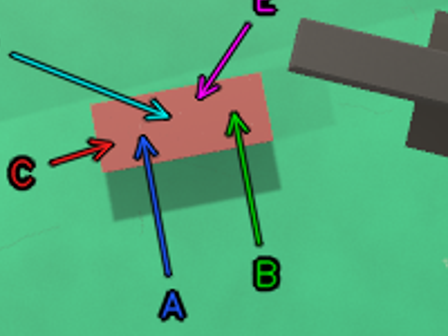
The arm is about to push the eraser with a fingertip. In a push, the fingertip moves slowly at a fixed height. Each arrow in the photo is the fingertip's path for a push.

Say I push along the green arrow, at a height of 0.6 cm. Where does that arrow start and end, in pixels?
From (259, 243) to (234, 114)

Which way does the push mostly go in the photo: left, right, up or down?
up

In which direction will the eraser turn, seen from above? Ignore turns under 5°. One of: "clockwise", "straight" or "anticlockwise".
anticlockwise
